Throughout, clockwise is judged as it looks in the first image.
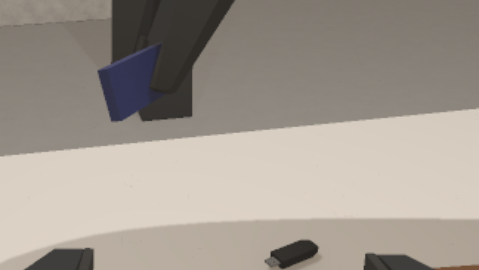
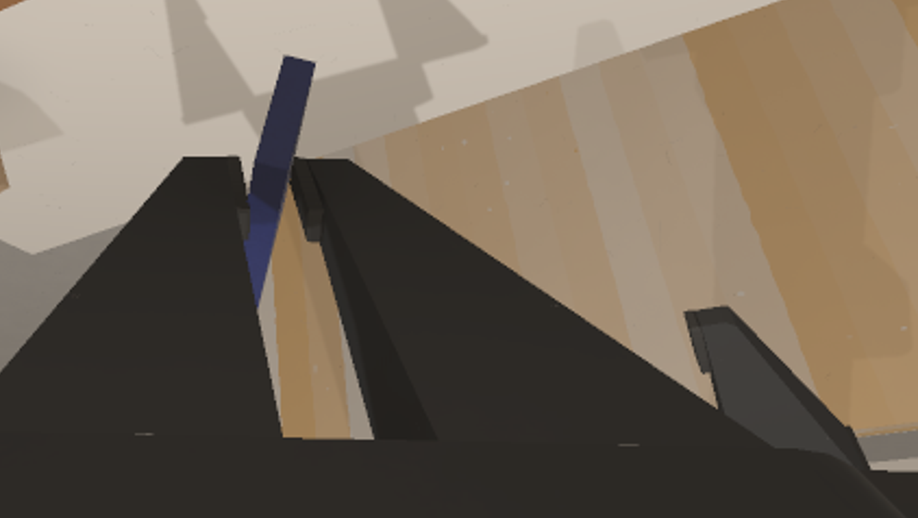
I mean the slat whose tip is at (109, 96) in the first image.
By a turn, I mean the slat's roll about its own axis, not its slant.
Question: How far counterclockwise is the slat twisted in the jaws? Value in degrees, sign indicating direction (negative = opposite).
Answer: 16
